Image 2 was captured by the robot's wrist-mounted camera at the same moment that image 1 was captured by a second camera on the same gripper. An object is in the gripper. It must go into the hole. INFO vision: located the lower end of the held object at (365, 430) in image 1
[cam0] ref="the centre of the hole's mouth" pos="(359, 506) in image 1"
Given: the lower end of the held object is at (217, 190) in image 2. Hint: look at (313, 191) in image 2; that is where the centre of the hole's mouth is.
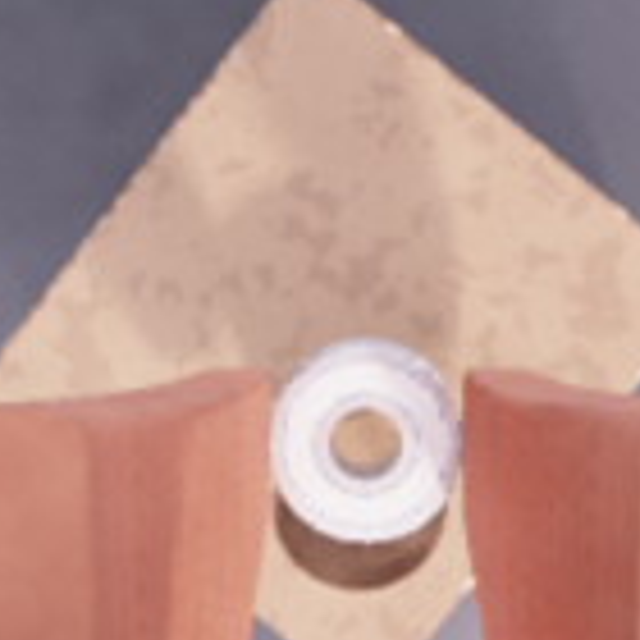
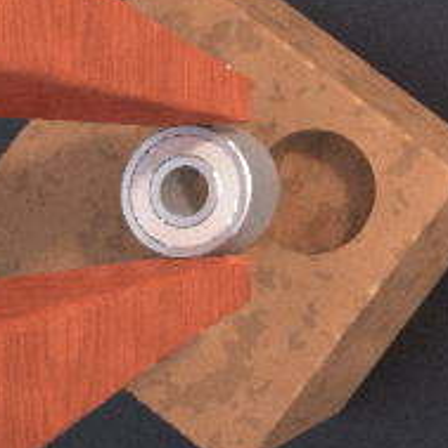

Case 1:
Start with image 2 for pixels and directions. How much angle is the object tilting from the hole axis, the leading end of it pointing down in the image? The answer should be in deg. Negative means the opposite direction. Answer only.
0
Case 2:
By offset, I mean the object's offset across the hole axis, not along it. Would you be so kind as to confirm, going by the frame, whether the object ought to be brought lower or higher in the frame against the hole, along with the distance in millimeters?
Lower, 0.7 mm
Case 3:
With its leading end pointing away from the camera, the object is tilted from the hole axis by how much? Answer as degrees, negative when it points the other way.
-3
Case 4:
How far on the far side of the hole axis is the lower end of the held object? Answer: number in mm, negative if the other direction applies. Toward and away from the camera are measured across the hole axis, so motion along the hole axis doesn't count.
10.4
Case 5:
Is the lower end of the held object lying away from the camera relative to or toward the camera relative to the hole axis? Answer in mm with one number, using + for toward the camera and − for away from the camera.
-10.4
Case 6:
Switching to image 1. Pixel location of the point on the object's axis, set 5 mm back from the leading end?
(365, 440)
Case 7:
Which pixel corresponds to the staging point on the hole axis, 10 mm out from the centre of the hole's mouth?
(358, 538)
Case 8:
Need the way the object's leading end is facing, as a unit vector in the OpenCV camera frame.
[0.00, -0.05, 1.00]
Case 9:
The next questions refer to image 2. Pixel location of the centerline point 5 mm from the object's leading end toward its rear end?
(193, 190)
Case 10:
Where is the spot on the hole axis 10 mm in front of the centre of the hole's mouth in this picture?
(278, 193)
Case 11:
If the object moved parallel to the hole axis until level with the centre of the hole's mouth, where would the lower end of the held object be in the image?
(246, 189)
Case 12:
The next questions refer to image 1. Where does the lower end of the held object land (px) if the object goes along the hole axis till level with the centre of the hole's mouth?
(365, 413)
